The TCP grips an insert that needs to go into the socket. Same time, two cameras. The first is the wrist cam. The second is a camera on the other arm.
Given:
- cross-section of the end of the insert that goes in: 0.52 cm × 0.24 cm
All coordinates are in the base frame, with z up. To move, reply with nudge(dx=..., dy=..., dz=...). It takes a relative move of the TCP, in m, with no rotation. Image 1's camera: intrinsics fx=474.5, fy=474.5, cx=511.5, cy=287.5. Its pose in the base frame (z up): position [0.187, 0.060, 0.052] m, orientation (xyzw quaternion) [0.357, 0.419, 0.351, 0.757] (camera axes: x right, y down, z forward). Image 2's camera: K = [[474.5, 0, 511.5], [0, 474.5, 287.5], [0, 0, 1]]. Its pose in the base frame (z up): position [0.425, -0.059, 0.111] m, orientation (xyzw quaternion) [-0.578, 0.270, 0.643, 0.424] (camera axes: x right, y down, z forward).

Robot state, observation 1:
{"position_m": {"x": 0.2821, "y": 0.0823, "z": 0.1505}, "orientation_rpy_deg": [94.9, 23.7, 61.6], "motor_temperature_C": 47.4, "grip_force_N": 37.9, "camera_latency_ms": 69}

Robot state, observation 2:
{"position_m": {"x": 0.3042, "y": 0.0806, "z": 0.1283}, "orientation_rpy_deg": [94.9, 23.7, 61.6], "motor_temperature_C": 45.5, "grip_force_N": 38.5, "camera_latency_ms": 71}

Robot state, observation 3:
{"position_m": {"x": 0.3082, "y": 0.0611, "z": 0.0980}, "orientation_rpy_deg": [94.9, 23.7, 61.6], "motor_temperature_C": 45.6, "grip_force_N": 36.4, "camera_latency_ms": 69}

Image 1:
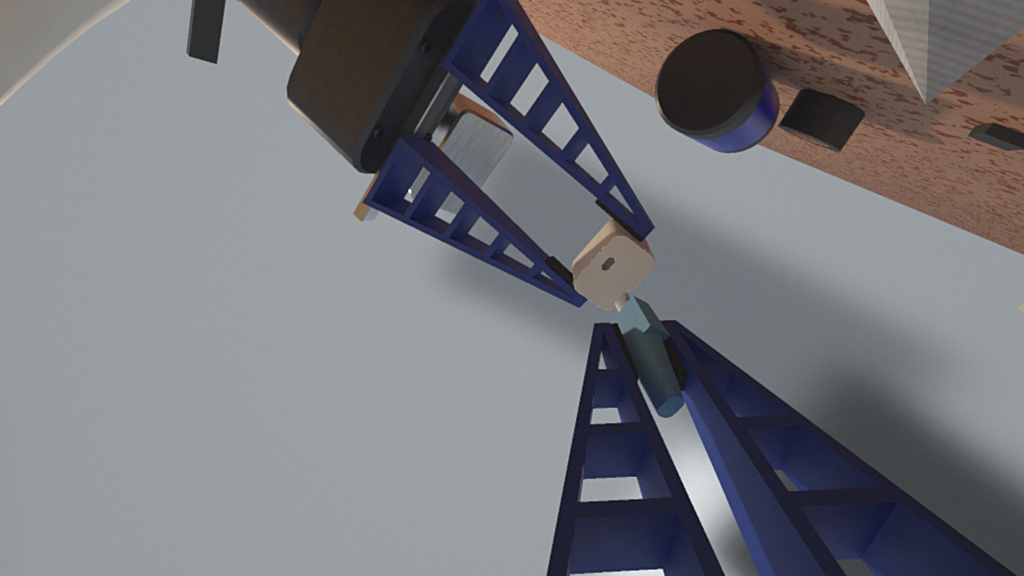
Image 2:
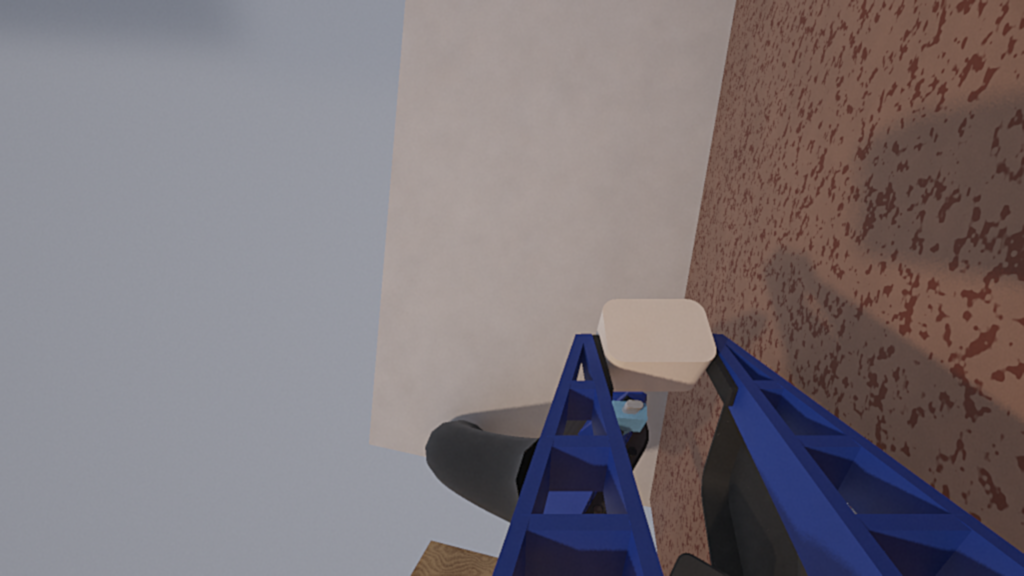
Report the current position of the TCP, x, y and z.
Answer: {"x": 0.3082, "y": 0.0611, "z": 0.0980}
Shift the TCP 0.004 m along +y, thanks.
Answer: nudge(dx=0.0000, dy=0.0040, dz=0.0000)
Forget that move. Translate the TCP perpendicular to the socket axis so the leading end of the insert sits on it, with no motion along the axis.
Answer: nudge(dx=-0.0007, dy=-0.0018, dz=0.0003)
